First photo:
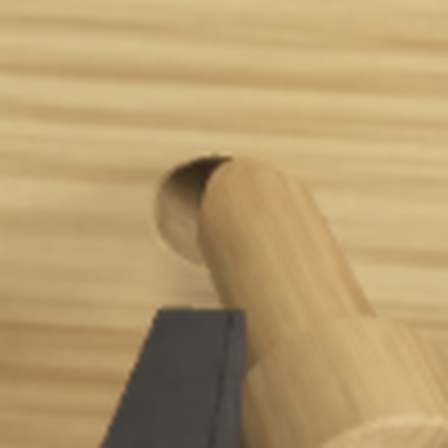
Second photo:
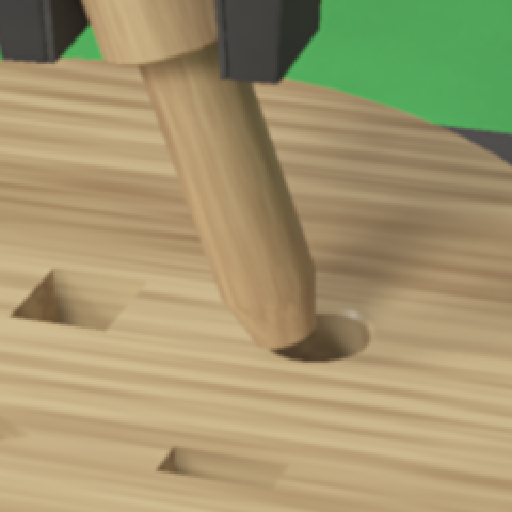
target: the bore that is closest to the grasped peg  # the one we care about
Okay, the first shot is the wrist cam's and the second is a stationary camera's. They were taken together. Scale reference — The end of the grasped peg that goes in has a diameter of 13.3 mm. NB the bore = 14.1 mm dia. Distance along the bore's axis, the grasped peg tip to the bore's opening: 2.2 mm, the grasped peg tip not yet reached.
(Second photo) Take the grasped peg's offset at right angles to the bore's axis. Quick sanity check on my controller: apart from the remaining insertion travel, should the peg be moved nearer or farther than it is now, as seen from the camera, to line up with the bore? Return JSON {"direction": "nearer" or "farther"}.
{"direction": "farther"}
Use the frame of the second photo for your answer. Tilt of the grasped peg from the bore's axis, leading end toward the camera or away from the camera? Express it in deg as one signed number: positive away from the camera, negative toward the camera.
-5
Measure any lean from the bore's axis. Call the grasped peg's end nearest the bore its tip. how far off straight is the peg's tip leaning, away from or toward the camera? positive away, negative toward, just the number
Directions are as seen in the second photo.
-5°
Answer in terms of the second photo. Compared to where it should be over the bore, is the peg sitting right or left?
left
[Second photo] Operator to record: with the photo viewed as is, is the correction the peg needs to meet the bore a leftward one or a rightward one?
Rightward
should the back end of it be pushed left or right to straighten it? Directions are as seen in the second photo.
right
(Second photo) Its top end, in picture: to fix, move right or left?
right
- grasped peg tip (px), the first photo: (242, 191)
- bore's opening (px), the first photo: (216, 217)
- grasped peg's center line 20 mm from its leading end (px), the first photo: (282, 280)
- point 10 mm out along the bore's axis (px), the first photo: (208, 260)
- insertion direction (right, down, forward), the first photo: [0.01, -0.47, 0.88]
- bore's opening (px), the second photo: (318, 334)
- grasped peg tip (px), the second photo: (285, 333)
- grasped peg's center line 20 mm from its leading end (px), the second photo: (240, 202)
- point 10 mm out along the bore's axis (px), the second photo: (315, 269)
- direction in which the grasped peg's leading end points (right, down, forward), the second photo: [0.31, 0.87, 0.39]
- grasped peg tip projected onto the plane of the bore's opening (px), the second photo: (286, 347)
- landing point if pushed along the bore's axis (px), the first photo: (244, 183)
